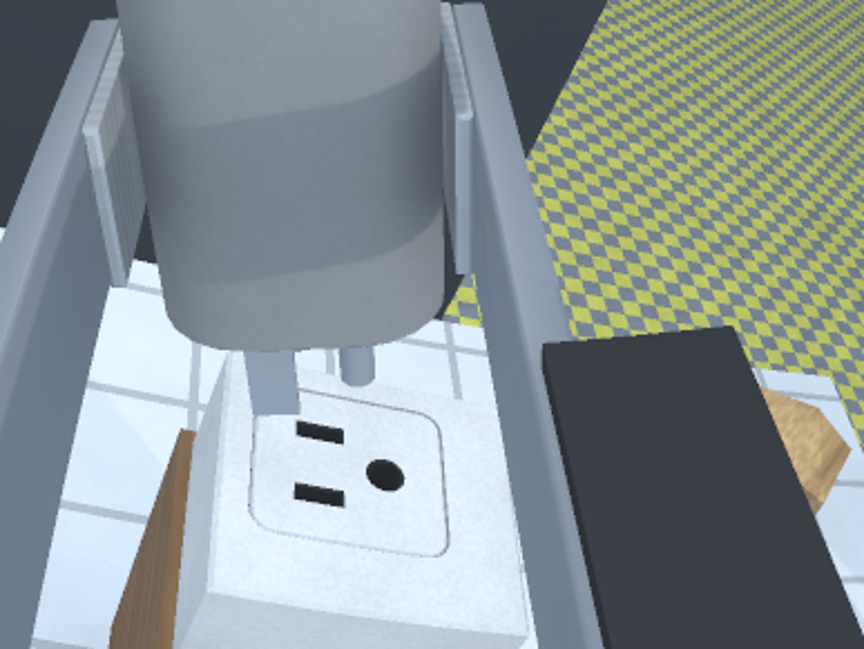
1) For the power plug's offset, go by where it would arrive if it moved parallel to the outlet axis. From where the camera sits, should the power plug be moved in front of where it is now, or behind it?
behind
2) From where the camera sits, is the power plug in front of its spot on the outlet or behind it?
in front
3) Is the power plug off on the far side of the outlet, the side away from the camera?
No
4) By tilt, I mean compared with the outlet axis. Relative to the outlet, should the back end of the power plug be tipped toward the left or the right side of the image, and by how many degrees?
Toward the right side, 22 degrees
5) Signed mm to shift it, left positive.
-11 mm
